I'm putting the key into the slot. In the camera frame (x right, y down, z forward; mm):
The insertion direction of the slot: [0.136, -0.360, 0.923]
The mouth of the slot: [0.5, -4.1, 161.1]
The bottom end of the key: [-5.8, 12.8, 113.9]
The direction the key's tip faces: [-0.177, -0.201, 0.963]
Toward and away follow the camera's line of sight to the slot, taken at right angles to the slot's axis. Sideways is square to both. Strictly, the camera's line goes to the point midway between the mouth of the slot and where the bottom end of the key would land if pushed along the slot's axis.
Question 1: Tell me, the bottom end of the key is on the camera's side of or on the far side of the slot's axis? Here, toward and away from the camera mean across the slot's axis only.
camera's side
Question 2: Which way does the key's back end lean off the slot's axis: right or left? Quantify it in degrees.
right, 13.4°
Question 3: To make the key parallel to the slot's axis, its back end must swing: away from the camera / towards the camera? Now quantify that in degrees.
away, 15.4°
